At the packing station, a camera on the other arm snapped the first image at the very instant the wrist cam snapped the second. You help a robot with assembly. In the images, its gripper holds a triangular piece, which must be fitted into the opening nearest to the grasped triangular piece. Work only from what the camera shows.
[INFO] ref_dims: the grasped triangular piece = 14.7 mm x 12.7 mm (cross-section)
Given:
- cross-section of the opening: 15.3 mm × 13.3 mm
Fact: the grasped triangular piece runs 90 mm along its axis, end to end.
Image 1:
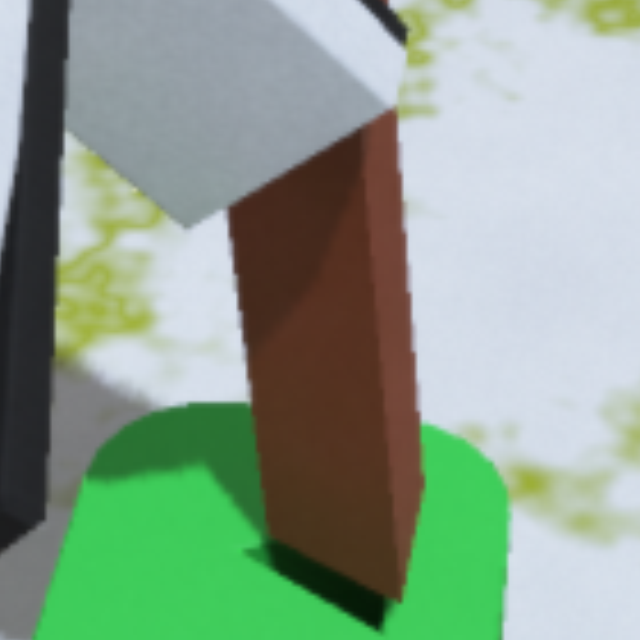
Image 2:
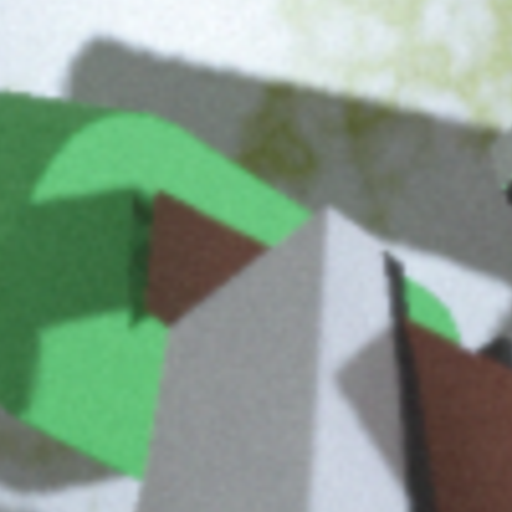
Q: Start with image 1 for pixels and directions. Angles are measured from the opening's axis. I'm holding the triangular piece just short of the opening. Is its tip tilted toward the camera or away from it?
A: Toward the camera.
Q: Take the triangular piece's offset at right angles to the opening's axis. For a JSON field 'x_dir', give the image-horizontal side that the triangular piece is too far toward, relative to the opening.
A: right
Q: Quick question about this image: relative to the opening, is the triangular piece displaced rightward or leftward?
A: It's displaced rightward.
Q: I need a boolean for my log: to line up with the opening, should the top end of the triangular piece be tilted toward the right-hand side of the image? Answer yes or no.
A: yes
